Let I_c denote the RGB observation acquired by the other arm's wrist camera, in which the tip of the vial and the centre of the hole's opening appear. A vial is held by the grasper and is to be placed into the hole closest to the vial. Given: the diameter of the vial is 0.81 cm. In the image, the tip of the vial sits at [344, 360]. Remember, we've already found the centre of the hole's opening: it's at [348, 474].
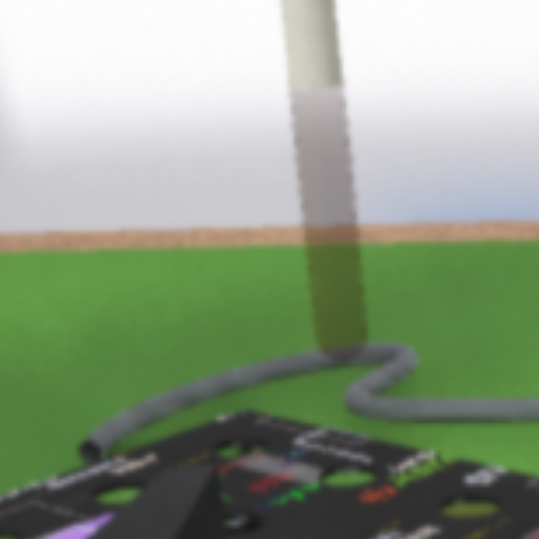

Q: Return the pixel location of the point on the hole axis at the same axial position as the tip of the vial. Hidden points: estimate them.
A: [339, 369]
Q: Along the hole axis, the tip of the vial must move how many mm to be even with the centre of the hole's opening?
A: 17 mm
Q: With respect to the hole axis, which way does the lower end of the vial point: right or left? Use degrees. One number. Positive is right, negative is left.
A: 1
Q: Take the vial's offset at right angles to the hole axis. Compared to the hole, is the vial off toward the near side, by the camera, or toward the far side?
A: Toward the far side, 5 mm.
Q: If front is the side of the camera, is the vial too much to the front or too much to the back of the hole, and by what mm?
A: Too much to the back, 5 mm.
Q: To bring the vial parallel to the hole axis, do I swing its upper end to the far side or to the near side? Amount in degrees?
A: 2 degrees to the near side
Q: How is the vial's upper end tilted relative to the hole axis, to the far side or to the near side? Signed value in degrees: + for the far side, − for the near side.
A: 2
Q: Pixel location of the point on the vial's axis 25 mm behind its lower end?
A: [327, 195]
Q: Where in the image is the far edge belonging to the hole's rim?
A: [347, 464]
